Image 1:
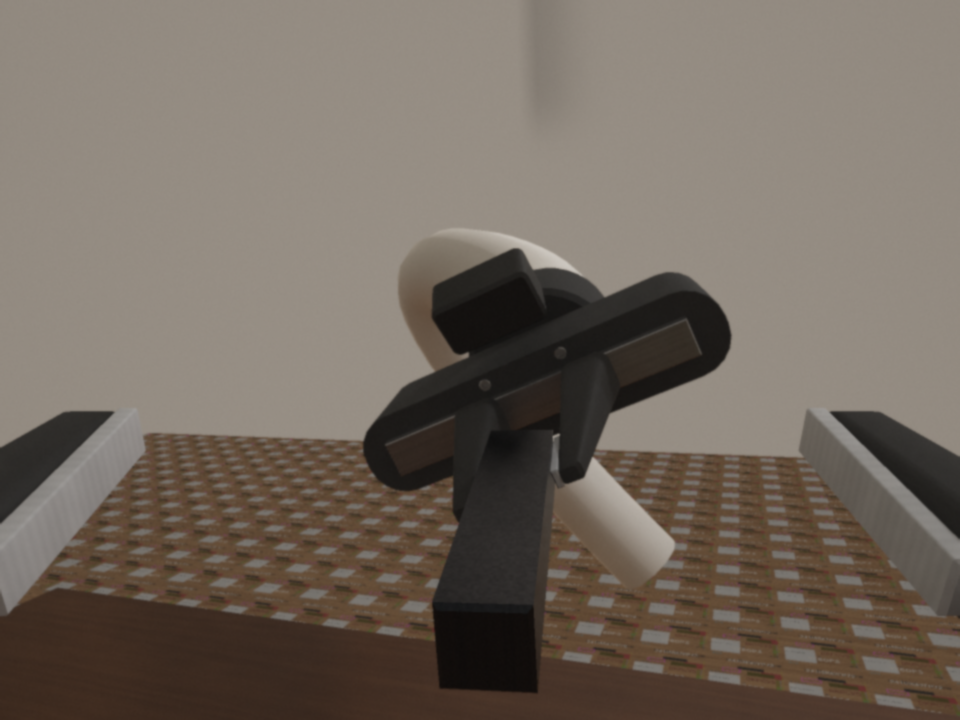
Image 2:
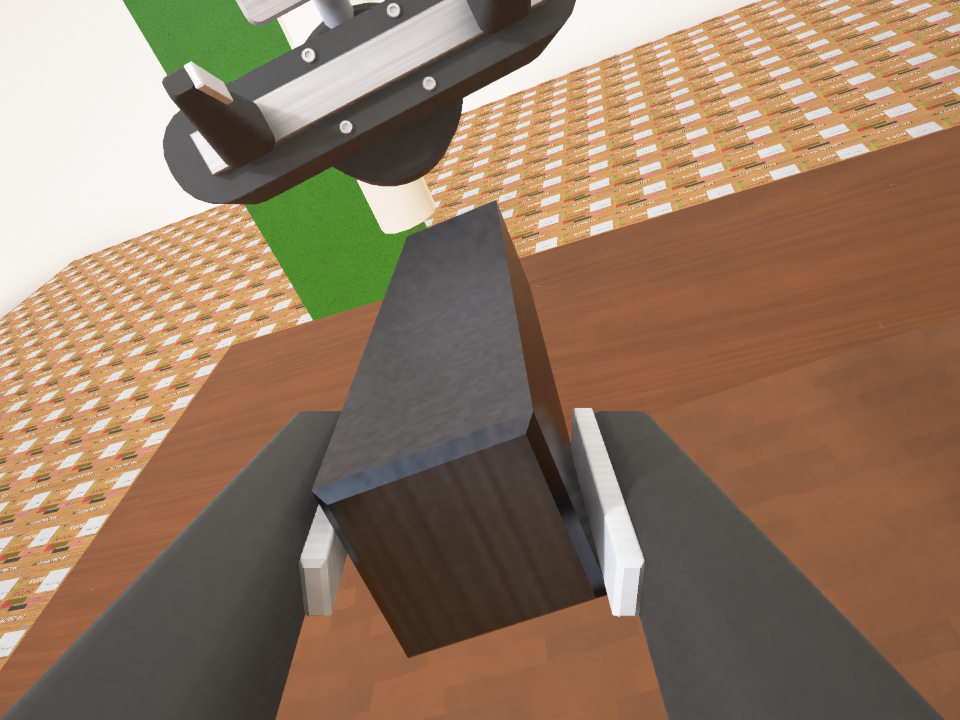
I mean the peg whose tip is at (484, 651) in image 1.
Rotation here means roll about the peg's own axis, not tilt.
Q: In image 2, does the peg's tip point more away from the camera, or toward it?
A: Away

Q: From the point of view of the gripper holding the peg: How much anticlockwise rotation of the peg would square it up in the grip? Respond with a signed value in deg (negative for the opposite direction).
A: -22

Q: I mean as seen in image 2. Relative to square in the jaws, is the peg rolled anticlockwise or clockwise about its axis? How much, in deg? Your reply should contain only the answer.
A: 22° anticlockwise

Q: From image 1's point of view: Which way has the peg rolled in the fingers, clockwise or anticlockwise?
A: Clockwise

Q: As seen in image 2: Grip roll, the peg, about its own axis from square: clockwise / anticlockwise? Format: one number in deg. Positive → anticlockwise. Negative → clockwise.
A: 22
